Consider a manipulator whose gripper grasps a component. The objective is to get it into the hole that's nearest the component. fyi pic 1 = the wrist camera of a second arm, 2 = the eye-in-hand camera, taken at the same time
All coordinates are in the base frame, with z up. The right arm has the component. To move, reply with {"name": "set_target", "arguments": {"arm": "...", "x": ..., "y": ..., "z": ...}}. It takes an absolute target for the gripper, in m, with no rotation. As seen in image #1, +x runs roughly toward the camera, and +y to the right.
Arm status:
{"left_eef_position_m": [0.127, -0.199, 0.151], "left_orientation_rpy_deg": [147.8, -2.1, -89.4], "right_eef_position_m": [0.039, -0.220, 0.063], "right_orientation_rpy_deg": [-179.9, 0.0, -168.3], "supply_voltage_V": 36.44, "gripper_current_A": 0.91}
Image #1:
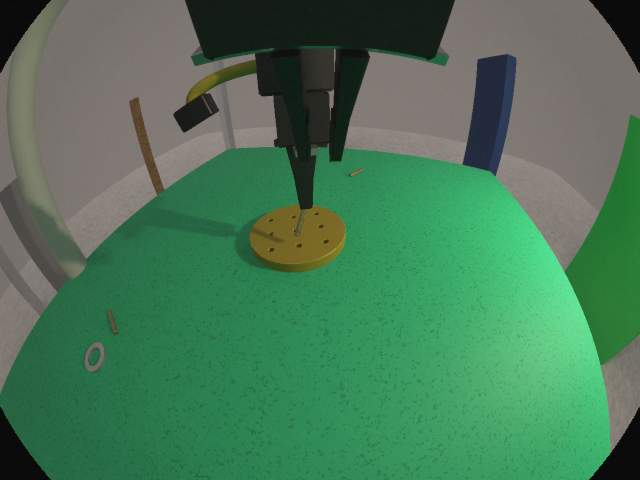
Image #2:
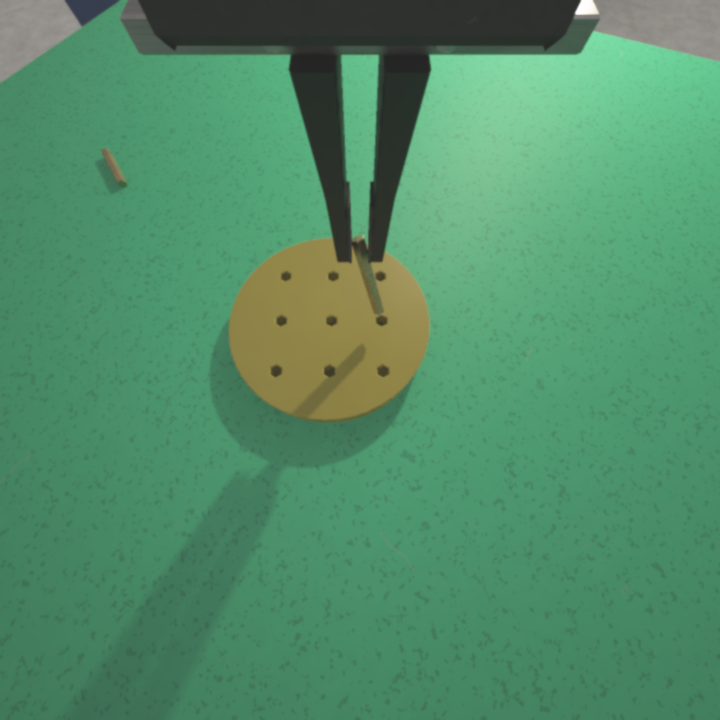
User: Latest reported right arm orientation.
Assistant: [-179.9, 0.0, -168.3]
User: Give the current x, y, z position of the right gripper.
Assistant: [0.039, -0.220, 0.063]
